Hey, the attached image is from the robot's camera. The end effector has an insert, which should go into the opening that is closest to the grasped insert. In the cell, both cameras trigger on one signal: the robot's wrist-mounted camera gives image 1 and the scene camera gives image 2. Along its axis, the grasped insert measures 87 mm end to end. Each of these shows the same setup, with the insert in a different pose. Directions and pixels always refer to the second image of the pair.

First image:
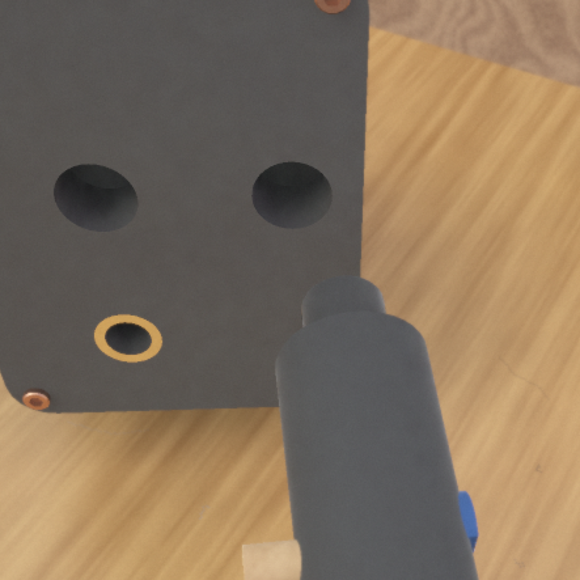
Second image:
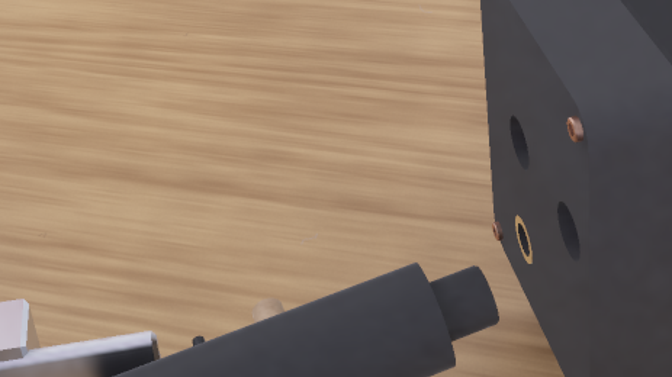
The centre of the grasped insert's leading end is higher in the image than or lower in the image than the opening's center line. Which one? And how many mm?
9 mm lower

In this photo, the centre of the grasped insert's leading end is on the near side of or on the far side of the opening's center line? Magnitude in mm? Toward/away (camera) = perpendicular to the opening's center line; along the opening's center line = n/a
2 mm to the near side
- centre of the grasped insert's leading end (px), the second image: (487, 293)
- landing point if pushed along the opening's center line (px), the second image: (581, 269)
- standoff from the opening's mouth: 22 mm

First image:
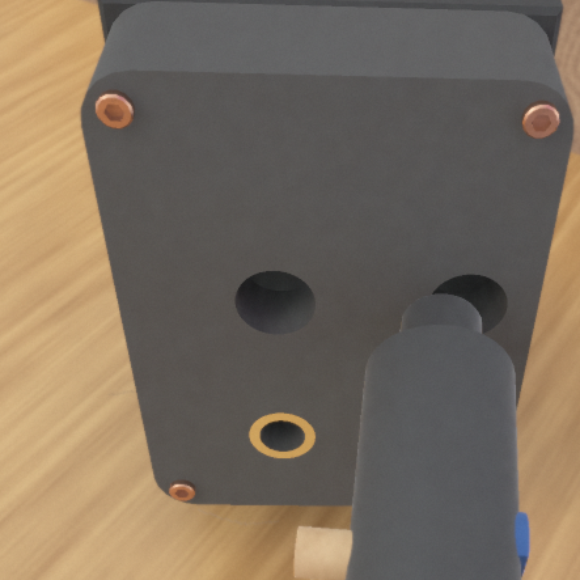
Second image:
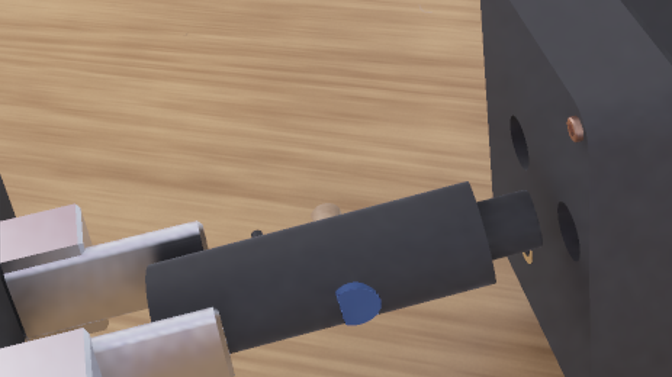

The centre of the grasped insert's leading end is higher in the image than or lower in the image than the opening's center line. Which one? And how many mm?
5 mm higher

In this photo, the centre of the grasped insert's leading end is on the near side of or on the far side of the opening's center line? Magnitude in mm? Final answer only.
2 mm to the far side
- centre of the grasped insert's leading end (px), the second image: (534, 217)
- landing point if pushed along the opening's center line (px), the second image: (560, 211)
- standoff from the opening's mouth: 6 mm
